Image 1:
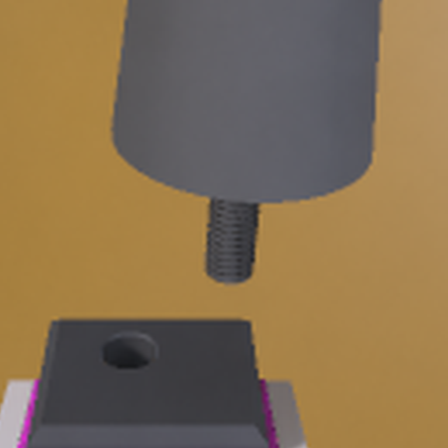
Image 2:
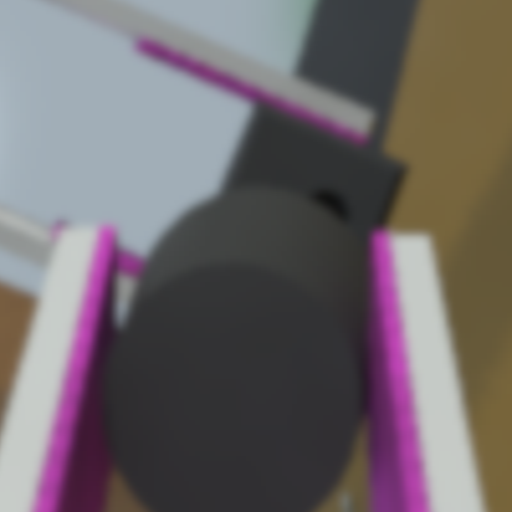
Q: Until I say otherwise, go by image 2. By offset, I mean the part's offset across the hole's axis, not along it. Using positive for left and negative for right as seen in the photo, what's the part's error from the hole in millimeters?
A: +9 mm
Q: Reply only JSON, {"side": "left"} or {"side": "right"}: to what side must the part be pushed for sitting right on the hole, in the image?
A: {"side": "right"}
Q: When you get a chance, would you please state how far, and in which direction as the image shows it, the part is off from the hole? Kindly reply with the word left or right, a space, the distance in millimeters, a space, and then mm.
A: left 9 mm
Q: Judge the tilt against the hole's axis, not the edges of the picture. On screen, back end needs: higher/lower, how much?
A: Higher, 2°
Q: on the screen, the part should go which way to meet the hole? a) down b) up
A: b
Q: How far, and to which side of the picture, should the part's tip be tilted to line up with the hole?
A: 3° to the left
